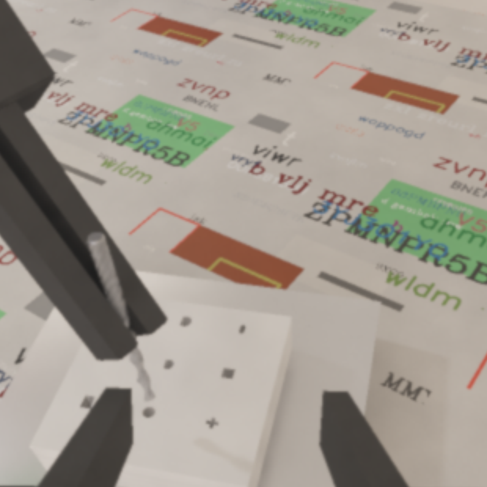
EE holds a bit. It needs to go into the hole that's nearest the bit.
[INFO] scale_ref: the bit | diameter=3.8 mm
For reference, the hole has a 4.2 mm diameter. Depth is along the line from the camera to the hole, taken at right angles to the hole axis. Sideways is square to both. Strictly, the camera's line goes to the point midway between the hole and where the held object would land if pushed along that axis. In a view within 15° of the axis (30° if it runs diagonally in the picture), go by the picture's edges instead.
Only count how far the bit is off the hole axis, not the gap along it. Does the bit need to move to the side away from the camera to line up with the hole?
Yes
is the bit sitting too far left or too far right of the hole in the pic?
too far right
